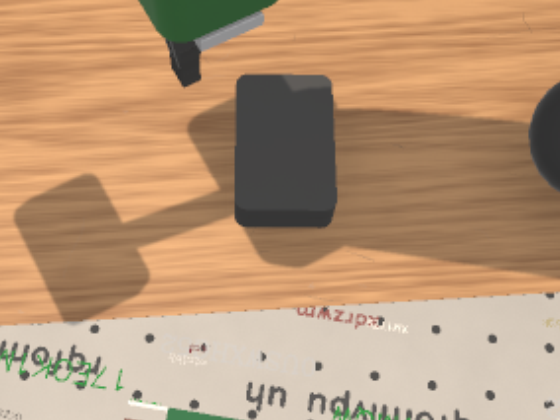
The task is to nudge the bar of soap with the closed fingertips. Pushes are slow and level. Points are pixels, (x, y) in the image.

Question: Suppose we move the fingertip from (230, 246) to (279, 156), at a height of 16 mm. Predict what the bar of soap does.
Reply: It slides along with almost no turn.
